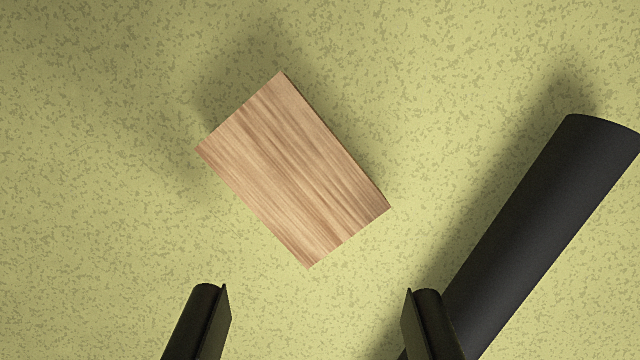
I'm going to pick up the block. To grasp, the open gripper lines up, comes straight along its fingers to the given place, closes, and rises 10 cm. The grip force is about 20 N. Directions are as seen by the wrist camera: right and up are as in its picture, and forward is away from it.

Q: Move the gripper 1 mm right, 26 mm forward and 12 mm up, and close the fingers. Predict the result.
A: It slips out as the fingers close.
